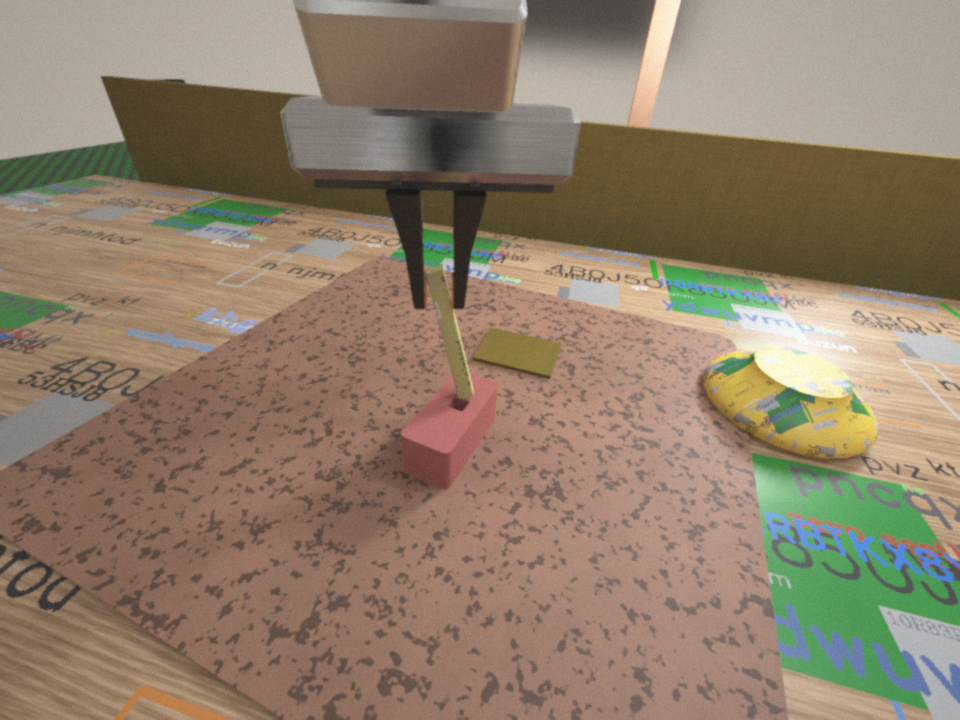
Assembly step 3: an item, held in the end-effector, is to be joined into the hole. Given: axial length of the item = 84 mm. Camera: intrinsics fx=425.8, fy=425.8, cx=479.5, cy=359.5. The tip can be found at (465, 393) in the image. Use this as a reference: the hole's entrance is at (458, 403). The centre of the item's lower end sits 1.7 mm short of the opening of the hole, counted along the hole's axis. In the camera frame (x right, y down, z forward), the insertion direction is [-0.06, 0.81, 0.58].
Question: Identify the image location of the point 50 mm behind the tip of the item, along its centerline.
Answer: (448, 324)
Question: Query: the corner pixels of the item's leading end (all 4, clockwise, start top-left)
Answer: (458, 390), (473, 387), (473, 396), (458, 399)
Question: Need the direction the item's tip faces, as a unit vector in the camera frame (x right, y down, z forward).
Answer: [0.19, 0.85, 0.49]
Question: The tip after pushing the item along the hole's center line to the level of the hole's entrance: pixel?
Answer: (465, 395)
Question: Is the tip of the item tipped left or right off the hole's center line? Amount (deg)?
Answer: right, 14°
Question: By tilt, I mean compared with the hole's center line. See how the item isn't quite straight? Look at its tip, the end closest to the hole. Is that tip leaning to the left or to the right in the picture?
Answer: Right
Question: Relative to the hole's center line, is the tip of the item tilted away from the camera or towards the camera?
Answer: towards
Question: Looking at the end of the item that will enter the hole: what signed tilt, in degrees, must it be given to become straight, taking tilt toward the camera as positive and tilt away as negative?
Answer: -6°
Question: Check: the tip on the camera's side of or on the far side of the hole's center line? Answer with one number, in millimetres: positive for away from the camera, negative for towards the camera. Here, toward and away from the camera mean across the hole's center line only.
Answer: 8
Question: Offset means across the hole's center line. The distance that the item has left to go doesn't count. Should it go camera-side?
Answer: Yes.
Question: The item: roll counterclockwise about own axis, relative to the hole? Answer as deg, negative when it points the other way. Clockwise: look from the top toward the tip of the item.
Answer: 29
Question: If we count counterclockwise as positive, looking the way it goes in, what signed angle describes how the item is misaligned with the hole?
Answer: 29°
